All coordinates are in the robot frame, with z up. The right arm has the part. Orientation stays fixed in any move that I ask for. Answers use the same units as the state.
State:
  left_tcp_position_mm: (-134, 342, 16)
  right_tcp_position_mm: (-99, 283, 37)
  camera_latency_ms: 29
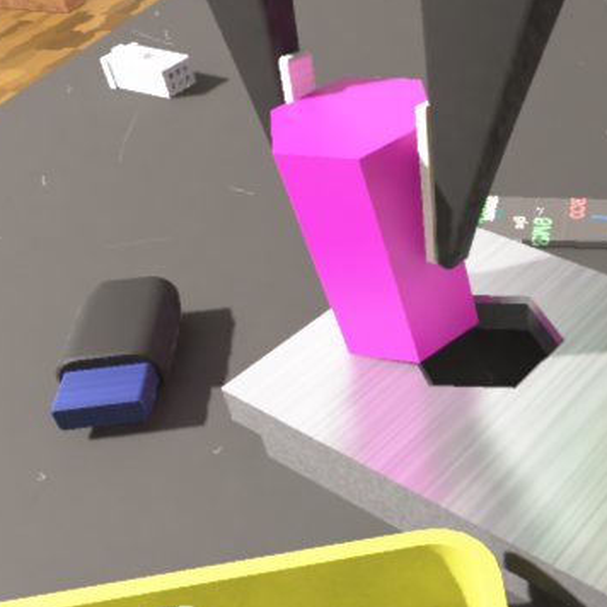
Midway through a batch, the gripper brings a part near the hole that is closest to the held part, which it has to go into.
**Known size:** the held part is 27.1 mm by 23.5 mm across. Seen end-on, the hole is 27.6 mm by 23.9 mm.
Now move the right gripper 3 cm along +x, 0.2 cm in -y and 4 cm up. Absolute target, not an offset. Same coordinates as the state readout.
(-69, 281, 77)
